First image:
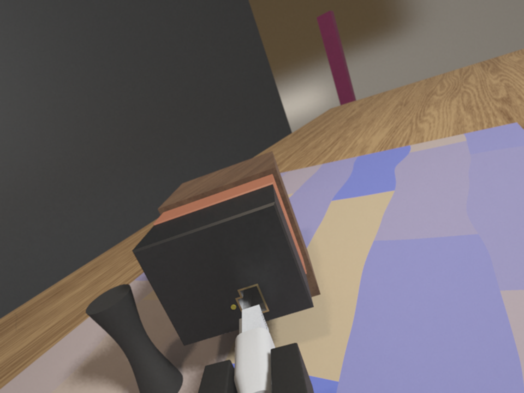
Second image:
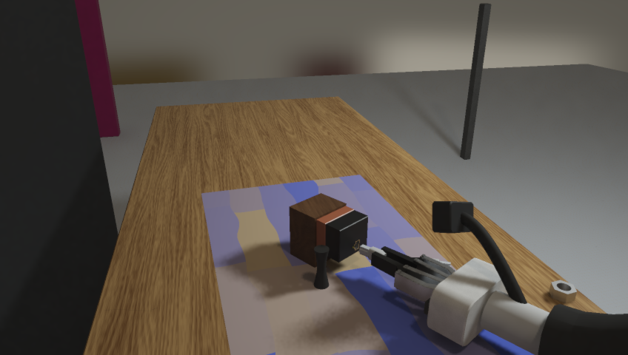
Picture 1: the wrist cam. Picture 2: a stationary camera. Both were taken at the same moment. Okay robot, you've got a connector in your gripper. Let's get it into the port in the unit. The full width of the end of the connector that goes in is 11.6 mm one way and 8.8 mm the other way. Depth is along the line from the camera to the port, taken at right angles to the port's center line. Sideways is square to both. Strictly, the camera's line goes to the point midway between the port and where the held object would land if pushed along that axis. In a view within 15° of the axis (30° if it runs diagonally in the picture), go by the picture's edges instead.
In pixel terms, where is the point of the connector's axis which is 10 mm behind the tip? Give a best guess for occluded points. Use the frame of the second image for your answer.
(367, 251)
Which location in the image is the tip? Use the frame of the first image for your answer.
(255, 319)
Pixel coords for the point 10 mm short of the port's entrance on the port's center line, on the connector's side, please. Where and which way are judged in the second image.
(363, 247)
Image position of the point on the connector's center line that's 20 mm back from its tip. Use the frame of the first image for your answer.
(258, 361)
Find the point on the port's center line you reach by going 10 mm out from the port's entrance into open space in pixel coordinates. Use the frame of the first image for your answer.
(252, 317)
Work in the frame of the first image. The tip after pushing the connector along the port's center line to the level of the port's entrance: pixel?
(255, 307)
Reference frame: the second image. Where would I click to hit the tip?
(361, 249)
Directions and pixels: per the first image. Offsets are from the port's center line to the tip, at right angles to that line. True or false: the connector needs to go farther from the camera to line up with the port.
False
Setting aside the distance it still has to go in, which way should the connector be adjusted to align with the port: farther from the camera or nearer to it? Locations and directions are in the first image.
Nearer
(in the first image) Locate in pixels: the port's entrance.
(253, 300)
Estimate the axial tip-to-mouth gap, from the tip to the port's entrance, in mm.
7.1
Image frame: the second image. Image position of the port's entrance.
(357, 244)
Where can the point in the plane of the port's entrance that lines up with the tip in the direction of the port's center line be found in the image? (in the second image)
(357, 247)
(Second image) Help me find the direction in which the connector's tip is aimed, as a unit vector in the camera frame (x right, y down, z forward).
[-0.76, -0.24, 0.61]
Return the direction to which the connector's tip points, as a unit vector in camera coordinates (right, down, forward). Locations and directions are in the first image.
[-0.06, -0.26, 0.96]
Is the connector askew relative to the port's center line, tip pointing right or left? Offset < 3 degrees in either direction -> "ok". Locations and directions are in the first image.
left
